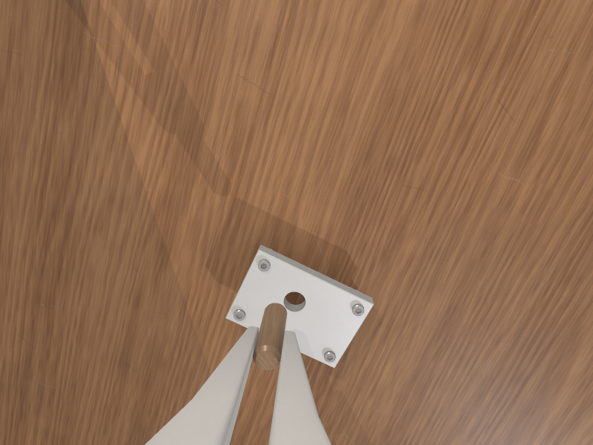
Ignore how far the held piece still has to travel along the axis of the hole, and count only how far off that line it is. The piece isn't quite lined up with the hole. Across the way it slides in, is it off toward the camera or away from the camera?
toward
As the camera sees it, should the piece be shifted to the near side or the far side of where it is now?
the far side
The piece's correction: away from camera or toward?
Away from the camera.
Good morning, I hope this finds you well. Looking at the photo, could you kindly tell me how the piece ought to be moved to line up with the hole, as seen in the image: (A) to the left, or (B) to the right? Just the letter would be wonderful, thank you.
B
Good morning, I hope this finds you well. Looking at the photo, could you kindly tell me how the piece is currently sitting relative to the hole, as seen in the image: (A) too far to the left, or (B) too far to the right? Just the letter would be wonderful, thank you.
A
